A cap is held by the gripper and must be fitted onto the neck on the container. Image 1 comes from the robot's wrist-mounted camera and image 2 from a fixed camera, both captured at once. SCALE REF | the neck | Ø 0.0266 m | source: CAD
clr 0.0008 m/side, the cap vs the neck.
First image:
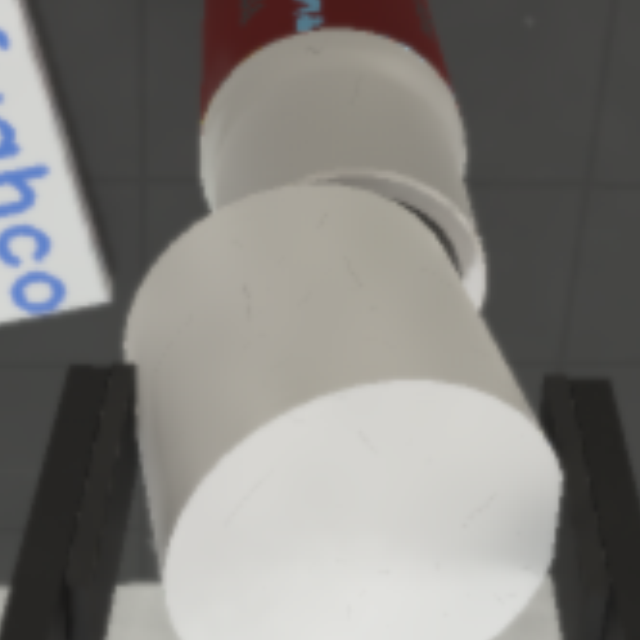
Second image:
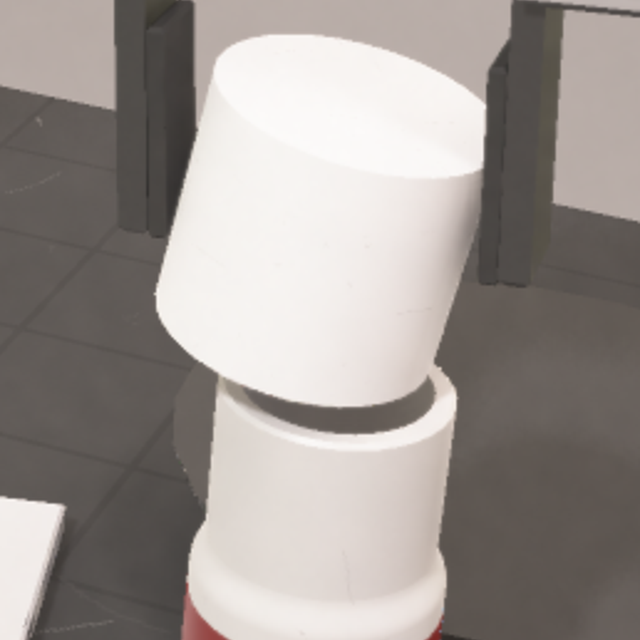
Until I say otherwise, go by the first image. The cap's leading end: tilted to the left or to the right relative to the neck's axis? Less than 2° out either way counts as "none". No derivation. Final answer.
Left

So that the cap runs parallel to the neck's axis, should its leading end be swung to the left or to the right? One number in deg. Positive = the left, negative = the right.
-9

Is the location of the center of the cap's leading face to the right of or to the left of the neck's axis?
Left

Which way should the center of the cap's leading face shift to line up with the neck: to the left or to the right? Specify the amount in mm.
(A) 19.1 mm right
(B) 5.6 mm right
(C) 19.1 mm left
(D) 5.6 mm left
B
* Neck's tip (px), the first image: [350, 290]
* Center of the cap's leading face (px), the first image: [294, 330]
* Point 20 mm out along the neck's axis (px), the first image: [368, 429]
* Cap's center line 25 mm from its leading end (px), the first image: [360, 519]
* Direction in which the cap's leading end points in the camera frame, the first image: [-0.26, -0.42, 0.87]
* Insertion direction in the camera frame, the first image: [-0.09, -0.44, 0.89]
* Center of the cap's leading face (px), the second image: [293, 327]
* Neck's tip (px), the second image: [337, 384]
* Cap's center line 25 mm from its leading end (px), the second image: [351, 130]
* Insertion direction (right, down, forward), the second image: [-0.06, 0.90, 0.44]
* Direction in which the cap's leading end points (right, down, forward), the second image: [-0.22, 0.86, 0.47]
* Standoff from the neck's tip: 5.9 mm
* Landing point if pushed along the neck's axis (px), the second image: [288, 373]
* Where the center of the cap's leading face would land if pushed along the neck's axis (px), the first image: [292, 293]
